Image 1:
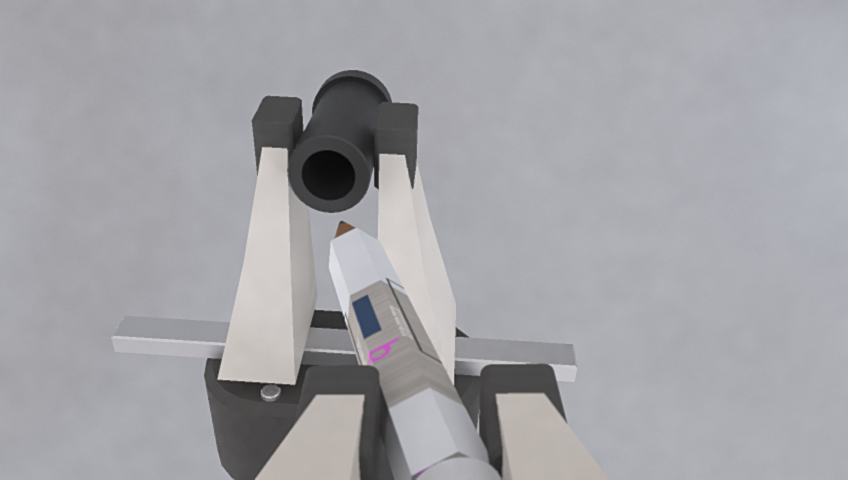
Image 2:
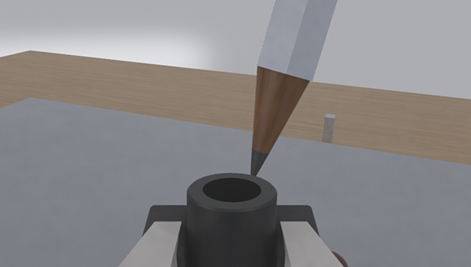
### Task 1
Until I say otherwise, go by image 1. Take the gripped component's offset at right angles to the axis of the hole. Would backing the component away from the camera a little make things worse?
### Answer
Yes

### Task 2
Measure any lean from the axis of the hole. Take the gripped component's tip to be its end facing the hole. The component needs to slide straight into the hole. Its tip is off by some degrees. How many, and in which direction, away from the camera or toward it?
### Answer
11 degrees, away from the camera.

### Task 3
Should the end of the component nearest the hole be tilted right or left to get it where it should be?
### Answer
right

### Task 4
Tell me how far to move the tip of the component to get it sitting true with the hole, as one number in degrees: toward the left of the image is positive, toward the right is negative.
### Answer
-12°

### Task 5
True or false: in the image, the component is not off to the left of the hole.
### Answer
True
